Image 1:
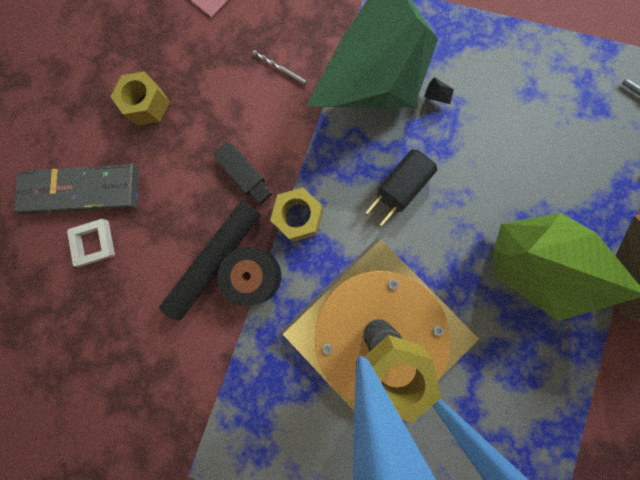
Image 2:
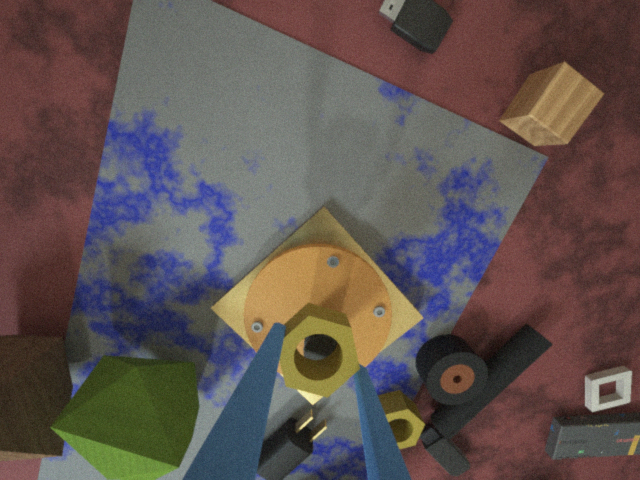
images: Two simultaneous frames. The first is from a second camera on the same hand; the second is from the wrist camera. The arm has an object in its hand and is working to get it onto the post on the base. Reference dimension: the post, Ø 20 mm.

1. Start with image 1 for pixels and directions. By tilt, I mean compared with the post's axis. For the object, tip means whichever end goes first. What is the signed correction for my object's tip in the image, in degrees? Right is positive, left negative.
-3°
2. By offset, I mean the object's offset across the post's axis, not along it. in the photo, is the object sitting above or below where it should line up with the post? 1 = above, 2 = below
2
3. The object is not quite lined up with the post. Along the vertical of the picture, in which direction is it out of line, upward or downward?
Downward
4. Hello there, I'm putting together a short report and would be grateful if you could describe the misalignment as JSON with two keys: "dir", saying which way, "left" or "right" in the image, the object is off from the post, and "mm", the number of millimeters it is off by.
{"dir": "right", "mm": 4}
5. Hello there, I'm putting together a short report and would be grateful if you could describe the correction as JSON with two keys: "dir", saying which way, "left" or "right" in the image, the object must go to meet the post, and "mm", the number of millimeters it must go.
{"dir": "left", "mm": 4}
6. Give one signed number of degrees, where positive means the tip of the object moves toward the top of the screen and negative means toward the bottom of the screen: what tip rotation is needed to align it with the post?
-6
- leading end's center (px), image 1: (396, 368)
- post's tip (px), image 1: (388, 348)
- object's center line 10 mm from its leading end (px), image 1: (400, 377)
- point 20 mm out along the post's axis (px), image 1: (397, 361)
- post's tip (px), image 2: (323, 353)
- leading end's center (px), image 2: (316, 339)
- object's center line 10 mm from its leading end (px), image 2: (317, 349)
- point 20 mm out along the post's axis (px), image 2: (323, 381)
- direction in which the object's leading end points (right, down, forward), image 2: [-0.06, -0.11, 0.99]
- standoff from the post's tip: 3 mm
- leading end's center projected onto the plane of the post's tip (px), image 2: (316, 336)
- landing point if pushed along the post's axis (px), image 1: (395, 366)
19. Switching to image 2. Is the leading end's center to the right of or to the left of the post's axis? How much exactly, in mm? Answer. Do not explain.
3 mm left
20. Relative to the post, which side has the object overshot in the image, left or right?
Left
